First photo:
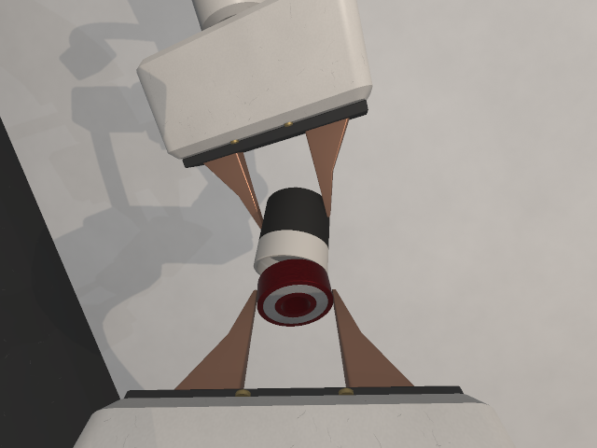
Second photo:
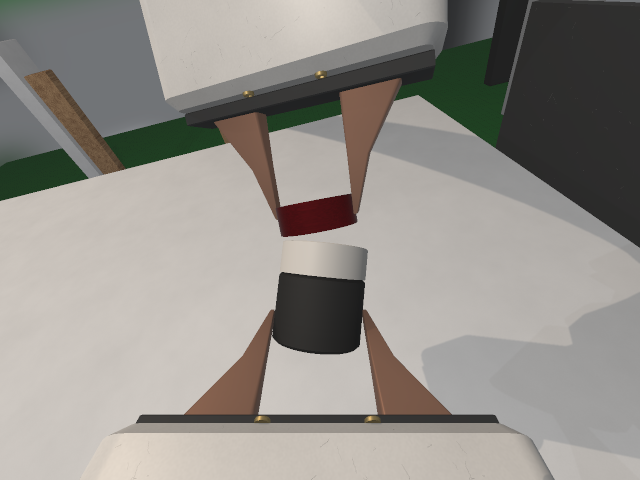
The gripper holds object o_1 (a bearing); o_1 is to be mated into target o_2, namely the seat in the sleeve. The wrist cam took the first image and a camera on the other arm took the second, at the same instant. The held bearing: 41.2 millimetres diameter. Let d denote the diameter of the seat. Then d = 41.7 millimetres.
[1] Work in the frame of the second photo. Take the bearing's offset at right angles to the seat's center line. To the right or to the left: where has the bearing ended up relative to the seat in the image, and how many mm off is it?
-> To the left, 4.2 mm
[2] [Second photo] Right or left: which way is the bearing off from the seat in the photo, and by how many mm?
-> Left, 4.2 mm
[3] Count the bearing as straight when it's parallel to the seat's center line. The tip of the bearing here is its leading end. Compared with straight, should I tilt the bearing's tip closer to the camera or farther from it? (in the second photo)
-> Closer to the camera.
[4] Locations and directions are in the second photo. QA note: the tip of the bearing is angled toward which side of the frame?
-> Right
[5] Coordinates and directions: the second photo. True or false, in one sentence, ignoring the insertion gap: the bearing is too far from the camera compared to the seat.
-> False, it is not too far from the camera.
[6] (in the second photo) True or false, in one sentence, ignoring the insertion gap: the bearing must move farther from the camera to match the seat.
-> True, it must move farther from the camera.
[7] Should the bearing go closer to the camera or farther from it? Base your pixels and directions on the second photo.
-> Farther
